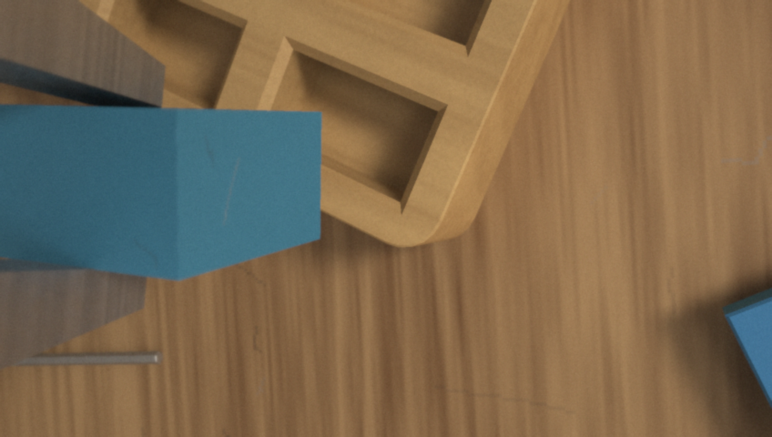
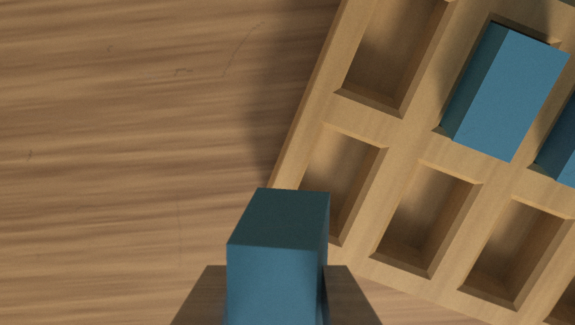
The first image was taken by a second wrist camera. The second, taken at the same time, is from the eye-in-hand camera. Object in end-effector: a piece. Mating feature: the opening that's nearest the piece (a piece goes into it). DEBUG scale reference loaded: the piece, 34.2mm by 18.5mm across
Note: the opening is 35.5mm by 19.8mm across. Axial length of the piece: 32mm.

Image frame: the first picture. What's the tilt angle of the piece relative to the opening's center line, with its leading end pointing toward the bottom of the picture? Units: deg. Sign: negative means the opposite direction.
-5
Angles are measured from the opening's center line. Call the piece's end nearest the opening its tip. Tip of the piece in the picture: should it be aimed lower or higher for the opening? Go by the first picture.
lower
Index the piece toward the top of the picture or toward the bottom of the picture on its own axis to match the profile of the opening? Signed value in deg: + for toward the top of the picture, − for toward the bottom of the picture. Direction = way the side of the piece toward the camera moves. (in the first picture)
-20
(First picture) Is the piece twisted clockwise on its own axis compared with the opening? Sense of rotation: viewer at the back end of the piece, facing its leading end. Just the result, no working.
no
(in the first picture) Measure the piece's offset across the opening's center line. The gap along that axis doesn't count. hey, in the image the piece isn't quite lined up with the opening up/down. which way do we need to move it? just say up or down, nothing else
up
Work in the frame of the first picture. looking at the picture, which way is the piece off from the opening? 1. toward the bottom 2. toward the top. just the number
1
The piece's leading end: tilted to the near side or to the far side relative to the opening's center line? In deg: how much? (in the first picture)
1° to the near side
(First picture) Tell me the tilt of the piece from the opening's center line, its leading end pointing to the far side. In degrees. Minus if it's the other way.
-1
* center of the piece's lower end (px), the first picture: (222, 169)
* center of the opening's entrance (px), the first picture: (341, 123)
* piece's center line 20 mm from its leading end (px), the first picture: (132, 178)
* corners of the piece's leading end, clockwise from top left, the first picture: (133, 106), (321, 111), (320, 238), (135, 220)
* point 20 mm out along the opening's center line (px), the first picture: (295, 113)
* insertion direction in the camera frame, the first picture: [0.36, -0.03, 0.93]
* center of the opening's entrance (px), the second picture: (331, 186)
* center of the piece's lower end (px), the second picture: (292, 250)
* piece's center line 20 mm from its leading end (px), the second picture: (280, 290)
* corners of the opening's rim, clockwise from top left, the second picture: (324, 128), (381, 150), (338, 240), (284, 221)
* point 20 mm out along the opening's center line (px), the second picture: (332, 212)
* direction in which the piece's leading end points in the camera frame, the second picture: [0.15, -0.31, 0.94]
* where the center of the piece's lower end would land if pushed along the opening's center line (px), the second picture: (298, 187)
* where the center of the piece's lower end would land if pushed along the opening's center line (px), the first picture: (340, 176)
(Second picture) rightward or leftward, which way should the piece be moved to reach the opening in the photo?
rightward
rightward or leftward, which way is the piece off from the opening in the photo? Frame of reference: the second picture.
leftward
